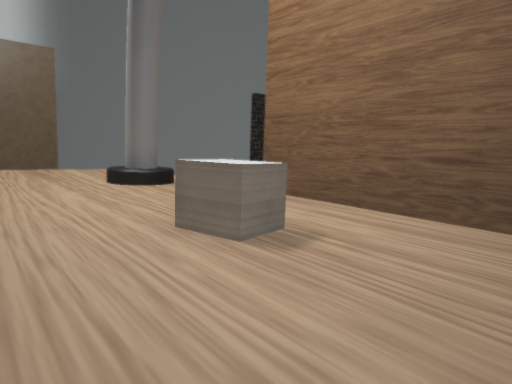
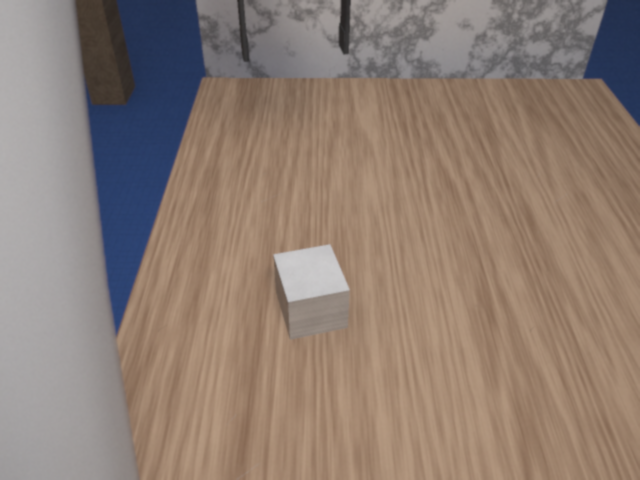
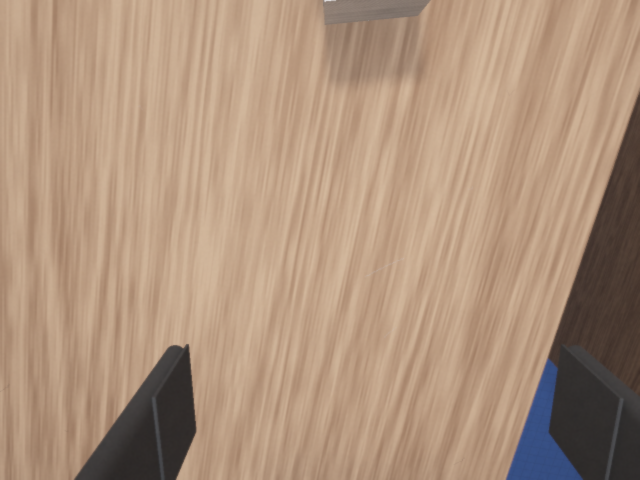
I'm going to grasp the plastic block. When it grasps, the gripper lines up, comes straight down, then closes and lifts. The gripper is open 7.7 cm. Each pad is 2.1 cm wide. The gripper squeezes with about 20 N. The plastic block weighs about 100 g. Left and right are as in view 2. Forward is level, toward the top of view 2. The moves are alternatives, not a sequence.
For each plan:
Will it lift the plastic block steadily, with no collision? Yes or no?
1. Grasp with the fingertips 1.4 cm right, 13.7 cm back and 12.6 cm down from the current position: Yes
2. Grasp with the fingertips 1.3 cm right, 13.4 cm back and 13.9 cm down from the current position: Yes
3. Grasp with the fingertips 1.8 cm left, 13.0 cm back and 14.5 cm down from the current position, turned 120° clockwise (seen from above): No
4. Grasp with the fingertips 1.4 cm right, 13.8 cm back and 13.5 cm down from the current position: Yes
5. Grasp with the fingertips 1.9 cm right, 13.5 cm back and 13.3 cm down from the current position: Yes
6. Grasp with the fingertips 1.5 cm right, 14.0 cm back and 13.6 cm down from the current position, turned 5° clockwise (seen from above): Yes
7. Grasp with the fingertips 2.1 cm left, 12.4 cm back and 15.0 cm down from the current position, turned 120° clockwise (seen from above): No
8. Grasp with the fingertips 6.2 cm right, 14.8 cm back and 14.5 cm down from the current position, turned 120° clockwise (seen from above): No
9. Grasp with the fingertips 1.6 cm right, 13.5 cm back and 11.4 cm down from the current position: No
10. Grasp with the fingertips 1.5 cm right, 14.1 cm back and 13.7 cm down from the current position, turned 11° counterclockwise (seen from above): Yes
